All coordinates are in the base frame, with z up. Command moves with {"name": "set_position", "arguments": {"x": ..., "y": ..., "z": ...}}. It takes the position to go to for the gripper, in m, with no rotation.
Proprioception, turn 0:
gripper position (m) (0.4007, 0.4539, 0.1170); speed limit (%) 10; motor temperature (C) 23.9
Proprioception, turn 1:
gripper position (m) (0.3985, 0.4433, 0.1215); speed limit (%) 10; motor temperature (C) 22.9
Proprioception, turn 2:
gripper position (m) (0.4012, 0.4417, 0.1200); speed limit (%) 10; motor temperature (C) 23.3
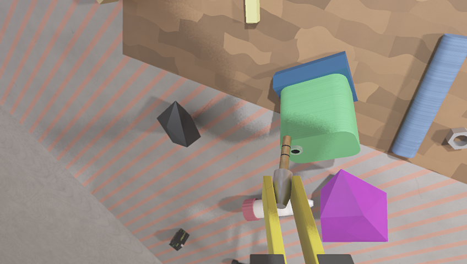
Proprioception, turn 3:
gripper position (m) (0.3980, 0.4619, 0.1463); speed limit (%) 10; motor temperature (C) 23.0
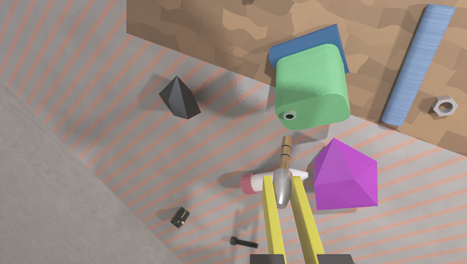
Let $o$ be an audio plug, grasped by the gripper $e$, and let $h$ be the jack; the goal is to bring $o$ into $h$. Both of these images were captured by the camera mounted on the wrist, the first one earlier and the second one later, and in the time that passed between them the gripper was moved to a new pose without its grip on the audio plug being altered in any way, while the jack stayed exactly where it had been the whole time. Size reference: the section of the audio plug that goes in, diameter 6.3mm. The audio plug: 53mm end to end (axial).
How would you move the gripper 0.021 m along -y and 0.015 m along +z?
{"name": "set_position", "arguments": {"x": 0.3980, "y": 0.4409, "z": 0.1613}}
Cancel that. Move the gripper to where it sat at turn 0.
{"name": "set_position", "arguments": {"x": 0.4007, "y": 0.4539, "z": 0.1170}}
